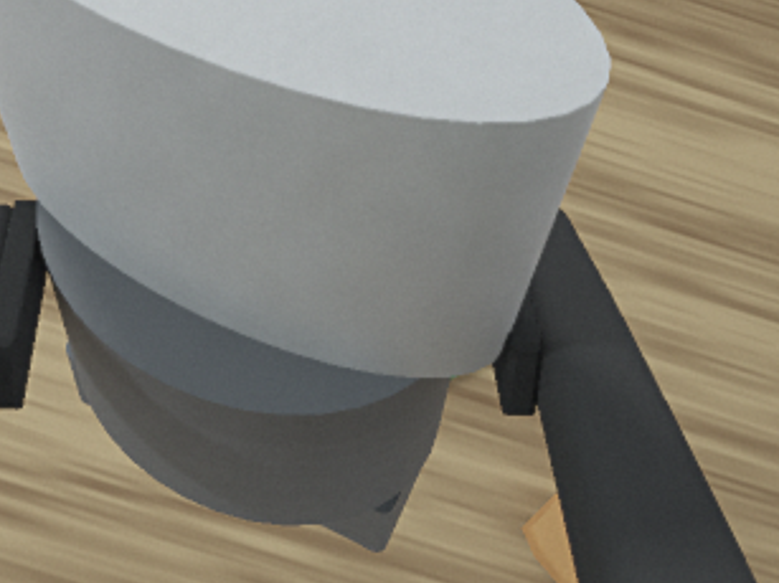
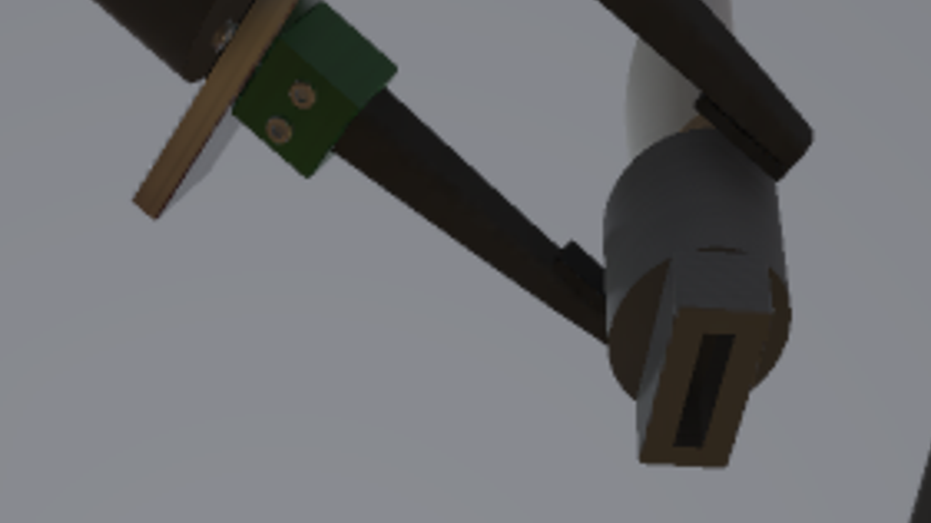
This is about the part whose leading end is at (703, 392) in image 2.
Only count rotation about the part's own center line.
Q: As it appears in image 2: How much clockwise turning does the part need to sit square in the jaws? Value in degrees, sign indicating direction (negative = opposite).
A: 27
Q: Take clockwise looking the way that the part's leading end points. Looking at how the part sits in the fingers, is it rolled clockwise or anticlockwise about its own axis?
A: Clockwise
